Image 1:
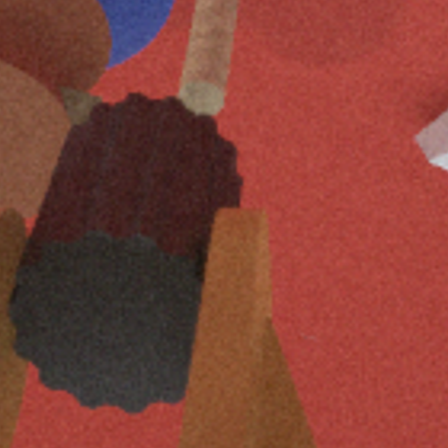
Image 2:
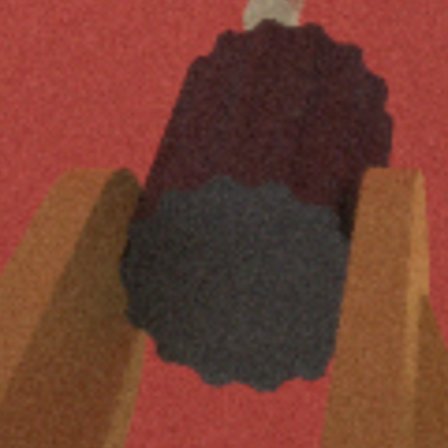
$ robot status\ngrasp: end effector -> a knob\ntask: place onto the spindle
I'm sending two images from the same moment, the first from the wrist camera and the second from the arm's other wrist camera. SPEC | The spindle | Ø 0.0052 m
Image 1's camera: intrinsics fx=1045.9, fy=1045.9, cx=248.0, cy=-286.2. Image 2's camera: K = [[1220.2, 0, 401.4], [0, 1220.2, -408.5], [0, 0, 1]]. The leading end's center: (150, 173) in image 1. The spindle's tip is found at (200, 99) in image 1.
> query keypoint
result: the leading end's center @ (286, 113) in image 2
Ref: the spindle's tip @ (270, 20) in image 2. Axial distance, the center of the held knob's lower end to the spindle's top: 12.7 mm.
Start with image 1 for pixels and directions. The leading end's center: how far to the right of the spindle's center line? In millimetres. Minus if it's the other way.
-3.7

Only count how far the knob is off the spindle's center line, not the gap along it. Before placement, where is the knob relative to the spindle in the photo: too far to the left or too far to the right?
It's too far to the left.

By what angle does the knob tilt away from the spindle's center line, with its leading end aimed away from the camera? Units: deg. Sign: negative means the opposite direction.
8.1

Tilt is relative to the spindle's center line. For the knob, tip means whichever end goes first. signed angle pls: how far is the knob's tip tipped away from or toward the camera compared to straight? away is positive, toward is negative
+8.1°

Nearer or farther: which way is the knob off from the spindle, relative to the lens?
Nearer

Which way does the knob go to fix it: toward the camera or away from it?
Away from the camera, 1.4 mm.
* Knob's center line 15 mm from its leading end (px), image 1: (123, 290)
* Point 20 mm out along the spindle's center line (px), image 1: (174, 252)
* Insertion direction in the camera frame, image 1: [0.08, -0.38, 0.92]
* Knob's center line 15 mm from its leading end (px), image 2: (253, 248)
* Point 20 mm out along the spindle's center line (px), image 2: (230, 136)
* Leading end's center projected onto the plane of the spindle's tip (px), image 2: (305, 42)
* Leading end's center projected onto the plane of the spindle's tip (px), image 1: (169, 83)

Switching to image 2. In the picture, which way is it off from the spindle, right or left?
right
